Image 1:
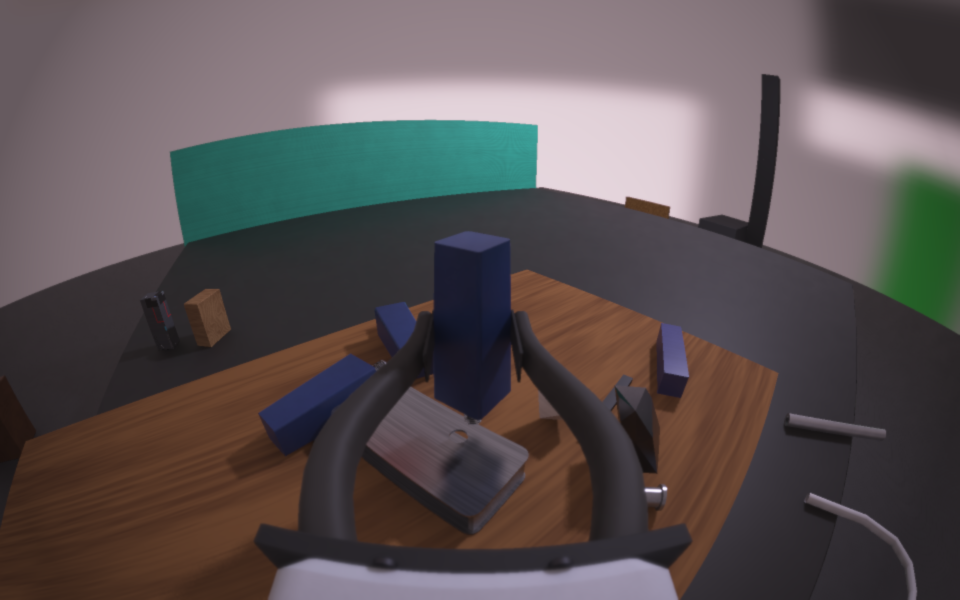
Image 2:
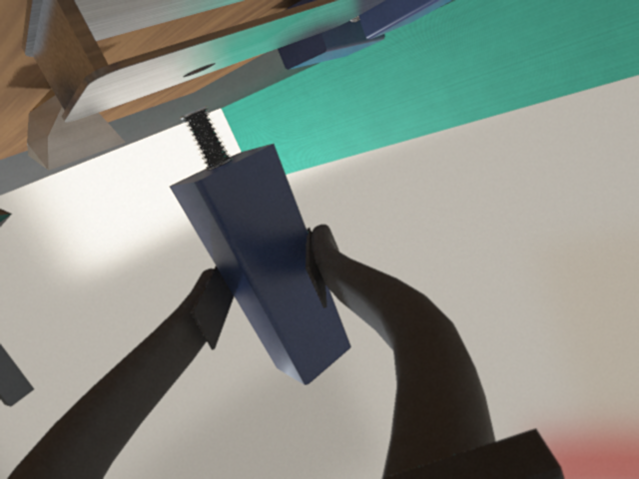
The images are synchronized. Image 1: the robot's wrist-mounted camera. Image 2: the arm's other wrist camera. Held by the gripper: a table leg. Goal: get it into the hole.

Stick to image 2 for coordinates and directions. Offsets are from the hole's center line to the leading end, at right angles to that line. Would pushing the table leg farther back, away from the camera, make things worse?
Yes
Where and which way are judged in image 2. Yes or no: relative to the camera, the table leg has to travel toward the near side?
Yes
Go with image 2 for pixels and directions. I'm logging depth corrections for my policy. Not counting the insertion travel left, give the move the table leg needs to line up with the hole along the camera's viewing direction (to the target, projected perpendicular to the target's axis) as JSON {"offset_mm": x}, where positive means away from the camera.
{"offset_mm": -5.0}
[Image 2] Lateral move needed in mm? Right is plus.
7.1 mm
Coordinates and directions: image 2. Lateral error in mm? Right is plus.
-7.1 mm
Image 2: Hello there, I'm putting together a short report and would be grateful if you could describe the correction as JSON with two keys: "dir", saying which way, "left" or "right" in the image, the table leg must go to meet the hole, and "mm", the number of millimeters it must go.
{"dir": "right", "mm": 7.1}
